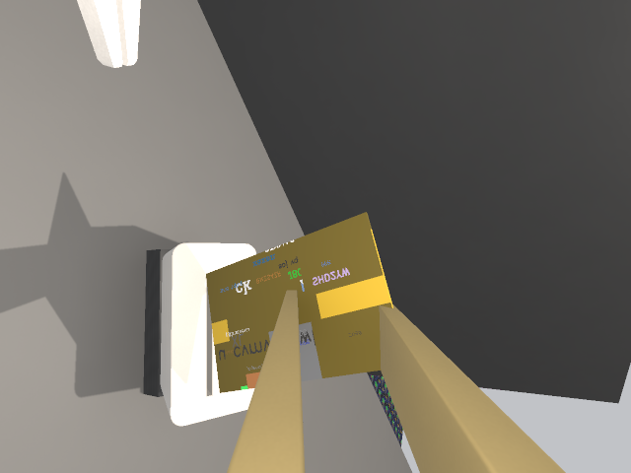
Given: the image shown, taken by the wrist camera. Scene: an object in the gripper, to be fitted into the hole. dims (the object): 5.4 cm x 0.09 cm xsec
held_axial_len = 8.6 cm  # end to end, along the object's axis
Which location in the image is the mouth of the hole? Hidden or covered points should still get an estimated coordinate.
(209, 335)

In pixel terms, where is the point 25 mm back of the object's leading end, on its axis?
(253, 319)

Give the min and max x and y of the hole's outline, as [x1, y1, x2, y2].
[207, 277, 212, 396]

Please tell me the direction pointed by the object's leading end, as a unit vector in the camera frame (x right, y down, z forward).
[-0.84, 0.32, 0.44]

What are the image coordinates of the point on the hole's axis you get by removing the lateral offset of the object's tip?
(212, 337)

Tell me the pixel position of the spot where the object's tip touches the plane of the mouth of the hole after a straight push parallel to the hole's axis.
(209, 328)

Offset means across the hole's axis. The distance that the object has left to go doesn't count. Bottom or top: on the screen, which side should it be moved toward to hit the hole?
bottom

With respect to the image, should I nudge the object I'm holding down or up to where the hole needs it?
down

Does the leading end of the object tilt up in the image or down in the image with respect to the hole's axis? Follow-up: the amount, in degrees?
15 degrees down

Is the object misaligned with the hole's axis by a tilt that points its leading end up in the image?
no

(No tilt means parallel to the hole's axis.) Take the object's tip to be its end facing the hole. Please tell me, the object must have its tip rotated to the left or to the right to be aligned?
To the right.

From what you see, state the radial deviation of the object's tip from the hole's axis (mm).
3.2
